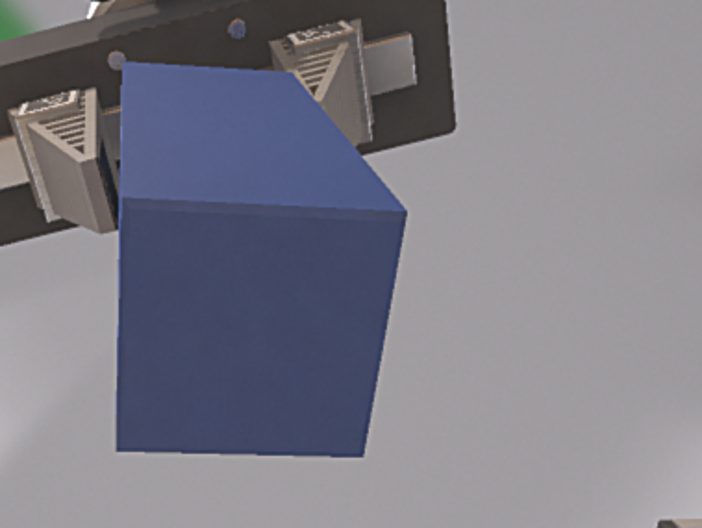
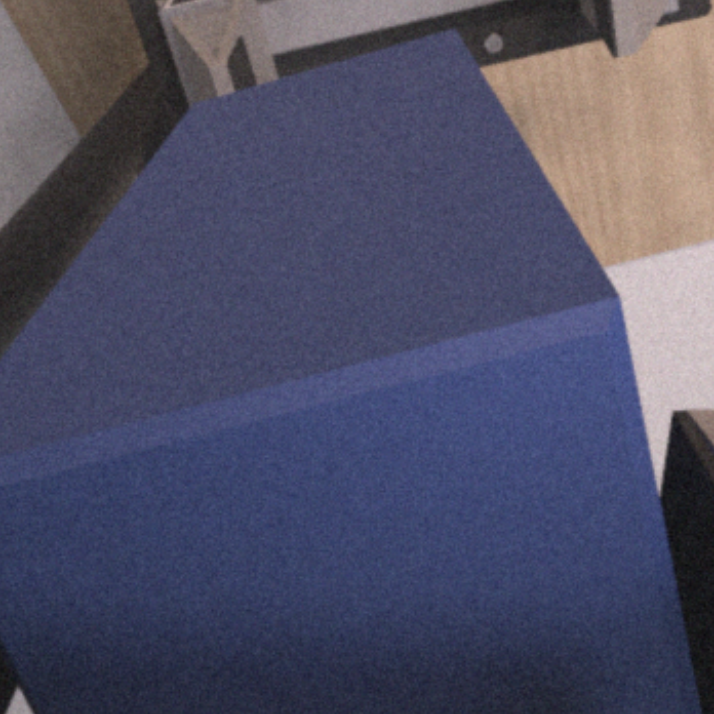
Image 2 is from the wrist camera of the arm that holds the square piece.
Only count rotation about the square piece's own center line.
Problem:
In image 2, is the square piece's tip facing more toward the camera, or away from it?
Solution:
away

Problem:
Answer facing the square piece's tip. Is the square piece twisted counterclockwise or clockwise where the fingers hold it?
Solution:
clockwise
